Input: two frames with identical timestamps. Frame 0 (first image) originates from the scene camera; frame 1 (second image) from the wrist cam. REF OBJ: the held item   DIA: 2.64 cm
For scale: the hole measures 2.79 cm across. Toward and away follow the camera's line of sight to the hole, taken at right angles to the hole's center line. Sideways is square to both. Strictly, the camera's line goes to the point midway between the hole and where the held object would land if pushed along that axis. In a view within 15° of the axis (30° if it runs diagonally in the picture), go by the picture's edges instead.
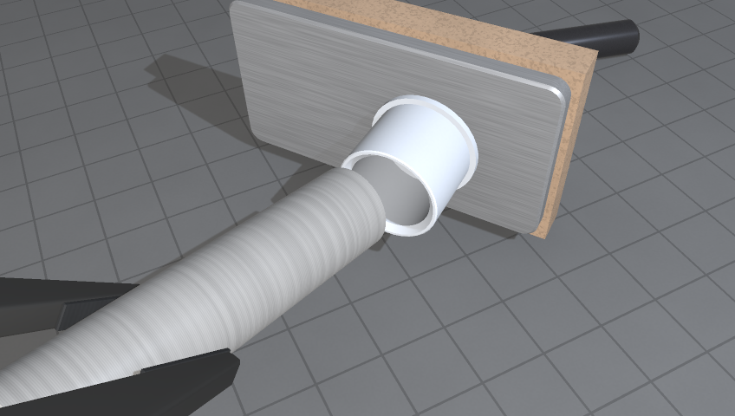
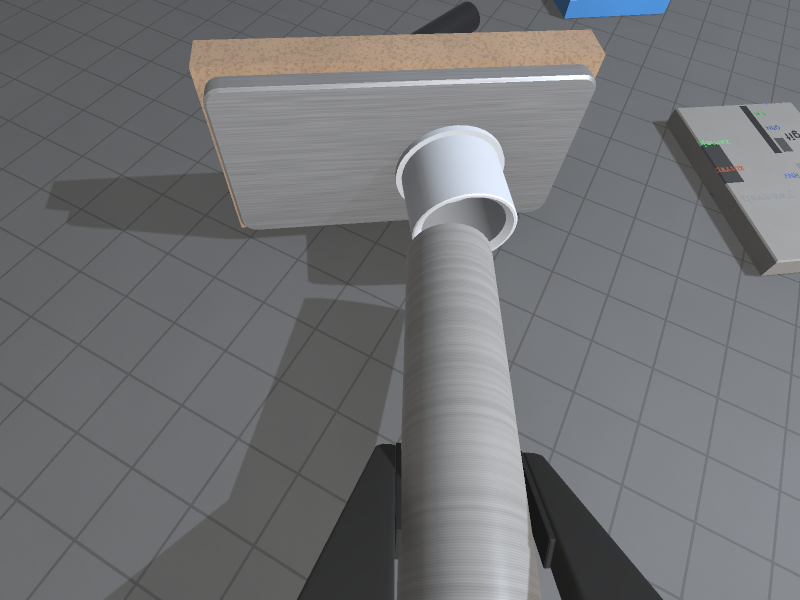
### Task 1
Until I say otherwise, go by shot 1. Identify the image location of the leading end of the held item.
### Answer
(351, 207)
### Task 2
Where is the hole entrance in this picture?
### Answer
(386, 196)
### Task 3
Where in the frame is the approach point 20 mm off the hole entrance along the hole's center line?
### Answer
(354, 238)
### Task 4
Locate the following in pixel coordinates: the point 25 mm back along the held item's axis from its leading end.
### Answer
(295, 245)
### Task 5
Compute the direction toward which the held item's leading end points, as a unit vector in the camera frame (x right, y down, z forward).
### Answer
[0.61, -0.43, 0.66]
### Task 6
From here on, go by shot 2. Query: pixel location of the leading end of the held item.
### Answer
(449, 256)
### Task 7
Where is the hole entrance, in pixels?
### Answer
(464, 231)
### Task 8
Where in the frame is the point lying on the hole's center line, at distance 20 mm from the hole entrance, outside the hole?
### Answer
(477, 283)
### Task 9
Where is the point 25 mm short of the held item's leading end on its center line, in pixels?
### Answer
(452, 317)
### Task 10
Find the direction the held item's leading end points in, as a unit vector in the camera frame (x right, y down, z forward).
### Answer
[0.04, -0.74, 0.67]
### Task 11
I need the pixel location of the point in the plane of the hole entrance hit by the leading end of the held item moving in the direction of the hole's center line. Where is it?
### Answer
(443, 232)
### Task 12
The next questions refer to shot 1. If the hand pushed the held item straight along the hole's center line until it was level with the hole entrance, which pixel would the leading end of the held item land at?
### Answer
(366, 187)
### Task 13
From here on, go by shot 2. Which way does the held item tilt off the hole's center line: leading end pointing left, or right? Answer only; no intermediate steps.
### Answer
right
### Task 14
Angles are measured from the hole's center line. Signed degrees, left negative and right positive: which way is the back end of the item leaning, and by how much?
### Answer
-6°
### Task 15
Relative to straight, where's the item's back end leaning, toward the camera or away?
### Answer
It's leaning toward the camera.
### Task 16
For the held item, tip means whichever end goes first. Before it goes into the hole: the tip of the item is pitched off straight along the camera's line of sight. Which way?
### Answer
Away from the lens
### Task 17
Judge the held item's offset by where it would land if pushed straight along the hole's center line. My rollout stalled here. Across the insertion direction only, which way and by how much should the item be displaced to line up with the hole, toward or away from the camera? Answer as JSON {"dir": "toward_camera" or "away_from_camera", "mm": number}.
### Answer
{"dir": "away_from_camera", "mm": 3}
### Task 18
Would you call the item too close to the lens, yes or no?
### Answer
Yes
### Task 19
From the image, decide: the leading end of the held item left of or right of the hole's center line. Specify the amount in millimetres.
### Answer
7 mm left
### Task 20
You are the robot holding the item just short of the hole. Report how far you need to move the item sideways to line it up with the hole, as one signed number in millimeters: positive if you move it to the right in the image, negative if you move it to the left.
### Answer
+7 mm
